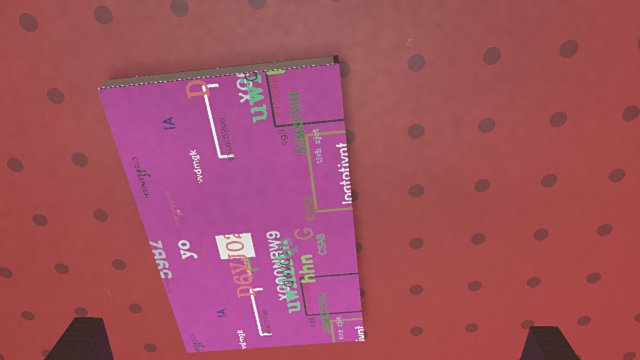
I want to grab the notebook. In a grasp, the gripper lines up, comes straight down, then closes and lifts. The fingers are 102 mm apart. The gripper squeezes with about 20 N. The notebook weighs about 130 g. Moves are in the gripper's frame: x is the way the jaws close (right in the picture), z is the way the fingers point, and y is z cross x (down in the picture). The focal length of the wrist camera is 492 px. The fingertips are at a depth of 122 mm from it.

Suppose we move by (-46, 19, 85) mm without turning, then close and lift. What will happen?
The fingers miss it, and close on air.

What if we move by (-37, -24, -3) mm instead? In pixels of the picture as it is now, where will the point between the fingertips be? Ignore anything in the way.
(147, 275)
